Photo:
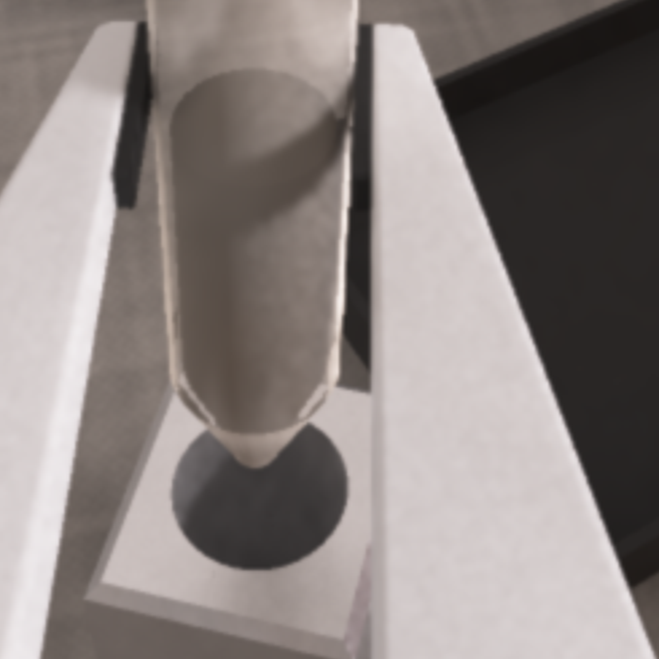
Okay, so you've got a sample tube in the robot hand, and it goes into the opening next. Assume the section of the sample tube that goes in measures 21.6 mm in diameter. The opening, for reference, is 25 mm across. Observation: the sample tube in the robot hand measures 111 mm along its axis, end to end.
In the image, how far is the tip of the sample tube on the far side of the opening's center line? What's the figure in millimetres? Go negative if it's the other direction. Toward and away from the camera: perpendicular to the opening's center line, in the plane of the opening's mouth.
-2
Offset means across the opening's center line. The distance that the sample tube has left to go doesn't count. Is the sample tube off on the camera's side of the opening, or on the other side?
the camera's side
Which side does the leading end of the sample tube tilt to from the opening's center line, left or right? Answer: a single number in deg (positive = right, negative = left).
-2
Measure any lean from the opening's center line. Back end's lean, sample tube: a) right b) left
a
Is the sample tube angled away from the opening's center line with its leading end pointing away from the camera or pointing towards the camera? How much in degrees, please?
1° towards
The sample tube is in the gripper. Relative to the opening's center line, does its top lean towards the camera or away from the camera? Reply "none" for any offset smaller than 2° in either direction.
none
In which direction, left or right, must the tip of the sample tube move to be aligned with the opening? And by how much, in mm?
0 mm
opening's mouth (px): [260, 487]
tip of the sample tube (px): [255, 450]
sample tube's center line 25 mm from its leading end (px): [254, 333]
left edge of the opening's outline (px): [171, 495]
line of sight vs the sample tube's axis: 34°
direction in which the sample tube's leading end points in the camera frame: [-0.04, 0.78, 0.63]
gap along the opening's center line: 12 mm
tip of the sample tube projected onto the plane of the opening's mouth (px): [258, 500]
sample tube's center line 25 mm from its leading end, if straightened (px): [247, 337]
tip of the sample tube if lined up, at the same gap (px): [256, 437]
